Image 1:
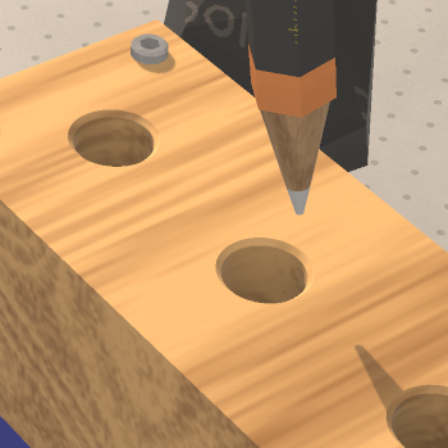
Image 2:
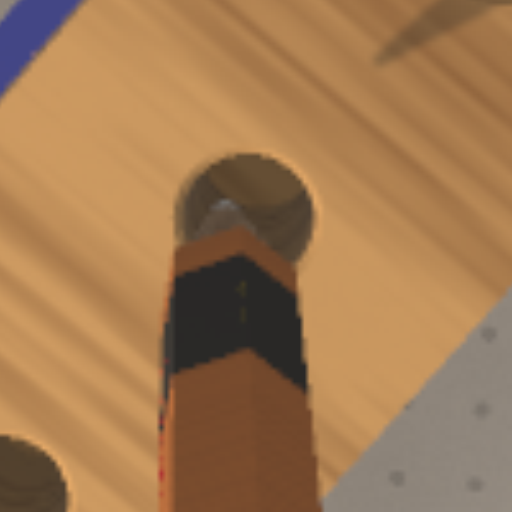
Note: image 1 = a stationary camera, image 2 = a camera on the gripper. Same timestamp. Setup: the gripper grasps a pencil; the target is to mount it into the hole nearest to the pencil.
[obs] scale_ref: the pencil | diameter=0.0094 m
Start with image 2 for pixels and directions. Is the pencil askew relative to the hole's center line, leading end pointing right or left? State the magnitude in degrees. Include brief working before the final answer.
Leading end at (224,204)
30 mm back along its center line: (232,372)
If it were straight, that would be at (203,302)
The difference has a component of 28.6 px right
At about 16.41 px/mm, that's 28.6 / 16.41 = 1.7 mm
Its back end leans asin(1.7 / 30) = 3° that way, so its leading end points left
Final answer: 3° left
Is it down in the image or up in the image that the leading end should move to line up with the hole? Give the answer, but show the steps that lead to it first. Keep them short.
Leading end at (224,204), hole at (247,220)
Gap along the axis ≈ 7.9 mm
Pushed straight in, it lands at (229,183)
Its miss has a component of 36.9 px up in the image
Scale that way ≈ 13.26 px/mm
Offset = 36.9 / 13.26 = 2.8 mm
Final answer: down
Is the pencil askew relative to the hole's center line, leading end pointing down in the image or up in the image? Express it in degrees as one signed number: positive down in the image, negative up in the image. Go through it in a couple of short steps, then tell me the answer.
Leading end at (224,204)
30 mm back along its center line: (232,372)
If it were straight, that would be at (203,302)
The difference has a component of 71.5 px down in the image
At about 16.07 px/mm, that's 71.5 / 16.07 = 4.4 mm
Its back end leans asin(4.4 / 30) = 8° that way, so its leading end points up in the image
Final answer: -8
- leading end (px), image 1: (299,212)
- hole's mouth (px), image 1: (265,269)
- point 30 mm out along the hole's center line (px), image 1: (296,44)
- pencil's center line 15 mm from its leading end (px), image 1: (294,102)
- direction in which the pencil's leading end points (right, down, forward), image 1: [0.08, 0.67, 0.74]
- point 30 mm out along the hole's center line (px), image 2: (231,316)
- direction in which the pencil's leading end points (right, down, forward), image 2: [0.00, -0.26, 0.96]
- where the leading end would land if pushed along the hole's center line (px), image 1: (291,266)
